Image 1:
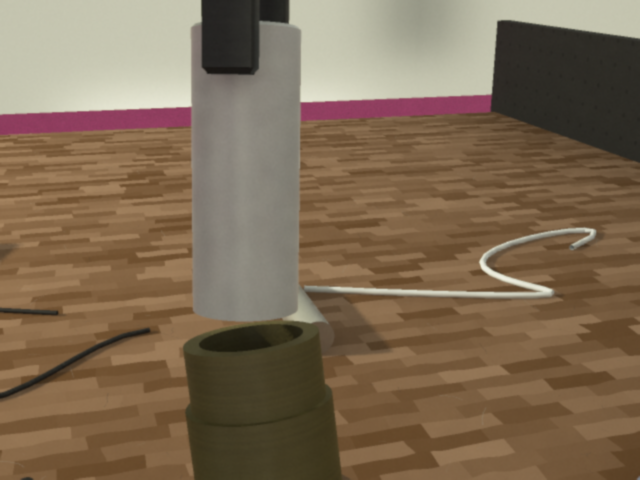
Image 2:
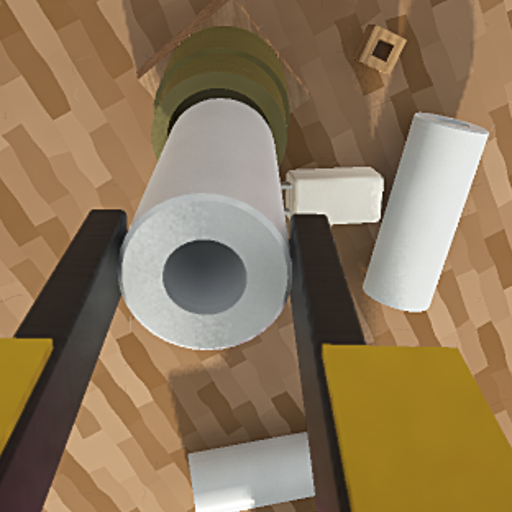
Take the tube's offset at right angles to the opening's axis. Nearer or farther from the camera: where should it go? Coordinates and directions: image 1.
farther
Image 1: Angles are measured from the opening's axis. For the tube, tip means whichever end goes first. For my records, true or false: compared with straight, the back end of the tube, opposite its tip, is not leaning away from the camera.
True
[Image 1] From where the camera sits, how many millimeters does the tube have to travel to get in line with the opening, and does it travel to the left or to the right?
0.6 mm, to the right
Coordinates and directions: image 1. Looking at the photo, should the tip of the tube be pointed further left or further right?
It should be pointed further right.
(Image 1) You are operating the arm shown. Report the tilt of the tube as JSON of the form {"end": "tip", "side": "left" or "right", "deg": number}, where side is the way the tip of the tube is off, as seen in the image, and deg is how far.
{"end": "tip", "side": "left", "deg": 7}
